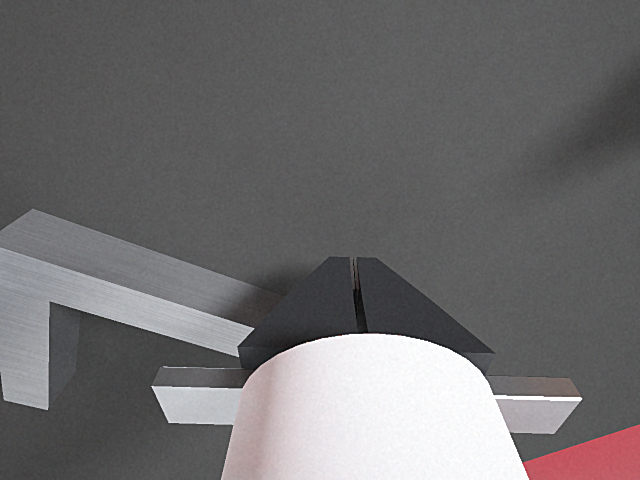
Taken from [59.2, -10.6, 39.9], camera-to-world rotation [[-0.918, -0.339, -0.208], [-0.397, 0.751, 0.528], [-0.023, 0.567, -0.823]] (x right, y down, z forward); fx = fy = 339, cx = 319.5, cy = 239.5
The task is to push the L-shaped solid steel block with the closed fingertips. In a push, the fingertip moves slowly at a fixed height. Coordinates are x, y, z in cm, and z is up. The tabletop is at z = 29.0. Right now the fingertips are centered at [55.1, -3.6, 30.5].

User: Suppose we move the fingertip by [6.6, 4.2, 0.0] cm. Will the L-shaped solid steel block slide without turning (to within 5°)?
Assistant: Yes

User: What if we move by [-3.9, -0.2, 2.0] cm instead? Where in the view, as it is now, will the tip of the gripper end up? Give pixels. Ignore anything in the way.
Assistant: [461, 347]
